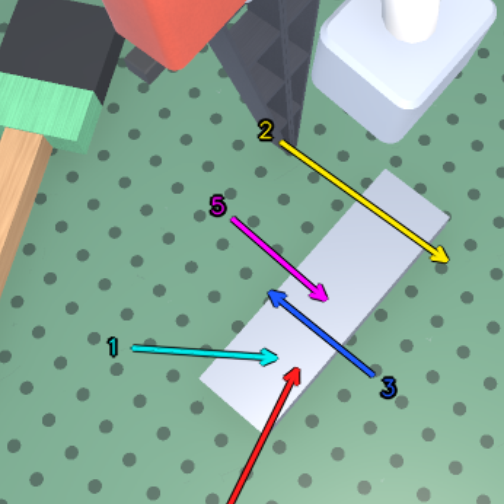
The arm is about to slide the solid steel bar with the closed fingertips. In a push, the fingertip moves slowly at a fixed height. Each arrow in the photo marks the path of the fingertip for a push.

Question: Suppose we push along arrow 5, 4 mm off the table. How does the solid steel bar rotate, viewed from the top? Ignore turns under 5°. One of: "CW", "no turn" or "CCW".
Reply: no turn
